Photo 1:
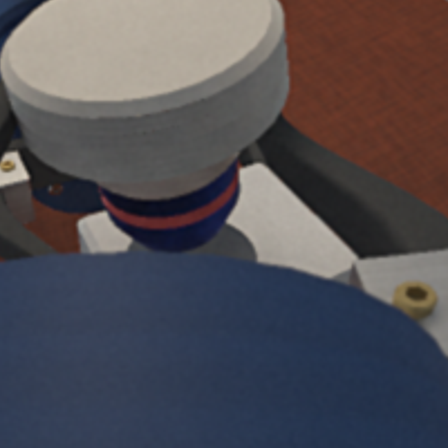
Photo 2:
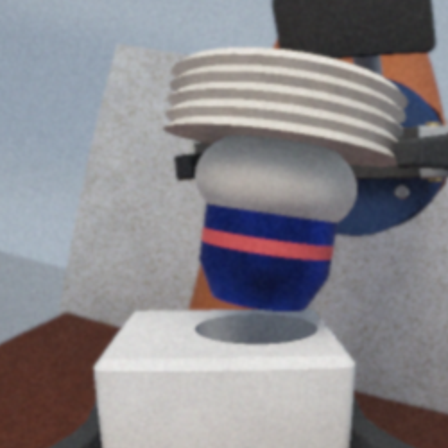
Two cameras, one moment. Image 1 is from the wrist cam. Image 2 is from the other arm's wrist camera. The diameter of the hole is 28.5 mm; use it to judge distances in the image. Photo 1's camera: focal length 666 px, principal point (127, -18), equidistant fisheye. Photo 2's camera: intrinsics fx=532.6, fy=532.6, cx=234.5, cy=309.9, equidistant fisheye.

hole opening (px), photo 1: (190, 259)
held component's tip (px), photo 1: (177, 216)
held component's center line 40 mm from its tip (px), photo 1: (145, 59)
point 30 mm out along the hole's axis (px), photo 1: (191, 146)
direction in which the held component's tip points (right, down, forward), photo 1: [0.18, 0.89, 0.41]
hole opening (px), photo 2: (256, 327)
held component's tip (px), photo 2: (259, 299)
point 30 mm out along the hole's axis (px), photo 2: (255, 196)
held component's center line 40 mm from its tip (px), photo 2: (285, 115)
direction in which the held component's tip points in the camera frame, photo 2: [-0.14, 0.97, 0.21]
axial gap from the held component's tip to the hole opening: 8 mm
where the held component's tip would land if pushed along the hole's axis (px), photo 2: (259, 334)
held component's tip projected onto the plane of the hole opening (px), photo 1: (177, 242)

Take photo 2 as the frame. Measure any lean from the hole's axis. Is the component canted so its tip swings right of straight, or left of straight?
Left

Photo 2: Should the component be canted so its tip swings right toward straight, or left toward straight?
Right

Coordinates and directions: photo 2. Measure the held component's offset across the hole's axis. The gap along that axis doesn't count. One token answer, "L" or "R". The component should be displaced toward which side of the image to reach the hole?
L

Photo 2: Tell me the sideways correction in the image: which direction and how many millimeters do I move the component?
Left, 1 mm

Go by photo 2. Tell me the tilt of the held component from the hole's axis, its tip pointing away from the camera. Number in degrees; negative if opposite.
-1

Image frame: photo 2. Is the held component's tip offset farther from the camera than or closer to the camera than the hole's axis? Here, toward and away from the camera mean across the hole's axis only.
closer

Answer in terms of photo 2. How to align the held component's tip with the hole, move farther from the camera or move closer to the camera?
farther

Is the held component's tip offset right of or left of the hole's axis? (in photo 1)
left

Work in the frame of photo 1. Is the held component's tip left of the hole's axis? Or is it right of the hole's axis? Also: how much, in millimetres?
left, 3 mm
